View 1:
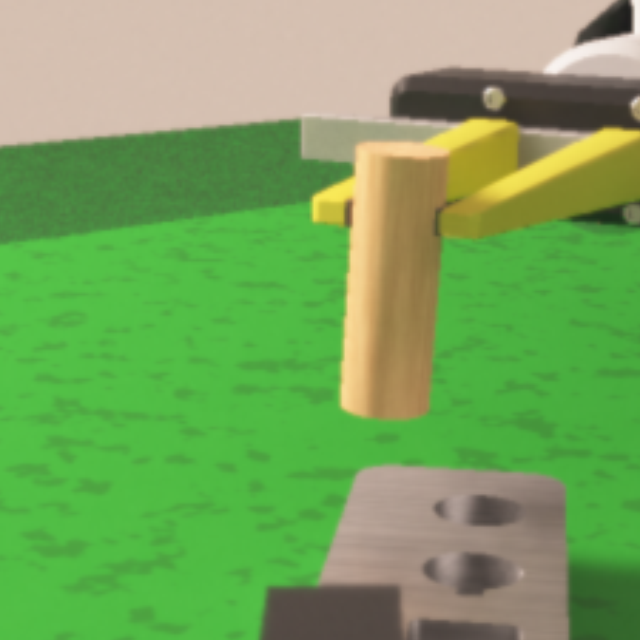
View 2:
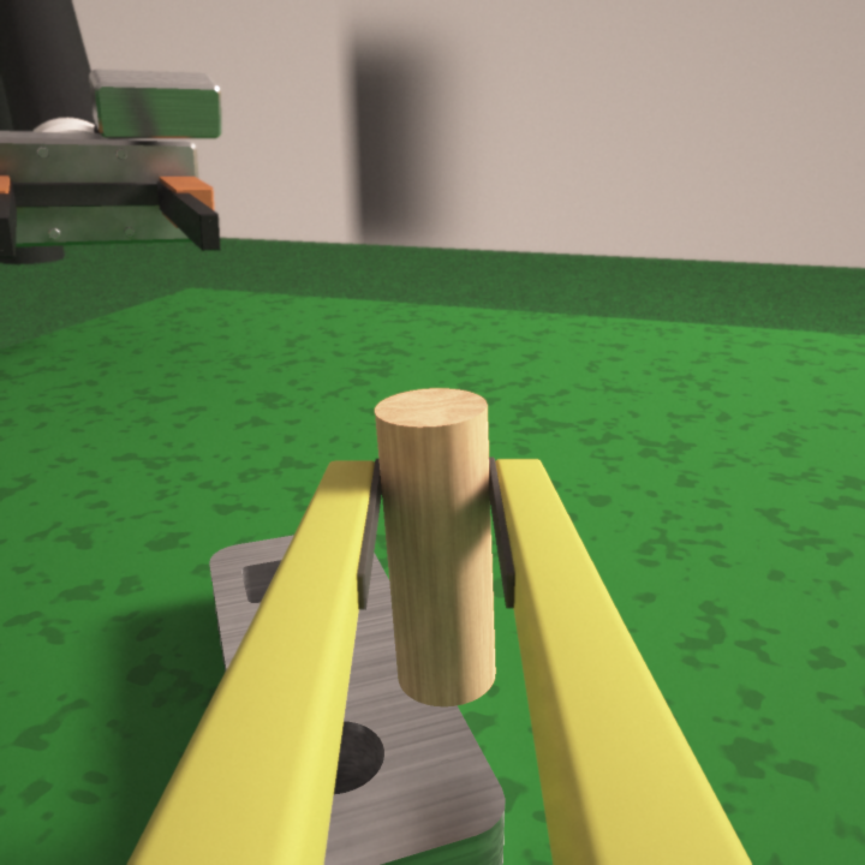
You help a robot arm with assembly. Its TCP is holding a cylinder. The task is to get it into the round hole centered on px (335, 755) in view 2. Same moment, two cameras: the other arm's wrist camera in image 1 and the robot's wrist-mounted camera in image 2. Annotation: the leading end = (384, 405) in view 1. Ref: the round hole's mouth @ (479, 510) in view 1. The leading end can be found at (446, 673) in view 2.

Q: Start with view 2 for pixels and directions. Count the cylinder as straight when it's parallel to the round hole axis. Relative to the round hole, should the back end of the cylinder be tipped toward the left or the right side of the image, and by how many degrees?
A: Toward the right side, 3 degrees
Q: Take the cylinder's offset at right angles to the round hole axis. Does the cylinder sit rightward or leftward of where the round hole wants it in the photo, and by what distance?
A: Rightward, 19.2 mm
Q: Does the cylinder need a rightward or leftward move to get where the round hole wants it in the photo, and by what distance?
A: Leftward, 19.2 mm
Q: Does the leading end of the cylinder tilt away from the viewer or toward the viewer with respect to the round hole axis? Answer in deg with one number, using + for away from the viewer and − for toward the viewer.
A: 0
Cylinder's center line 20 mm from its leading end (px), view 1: (392, 299)
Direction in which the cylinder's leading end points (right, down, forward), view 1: [-0.06, 0.95, 0.31]
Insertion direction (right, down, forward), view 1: [-0.02, 0.96, 0.29]
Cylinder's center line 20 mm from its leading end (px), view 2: (440, 568)
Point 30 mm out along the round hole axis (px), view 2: (325, 608)
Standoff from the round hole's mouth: 17.0 mm
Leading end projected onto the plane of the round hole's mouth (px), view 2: (446, 753)
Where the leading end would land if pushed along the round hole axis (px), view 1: (382, 493)
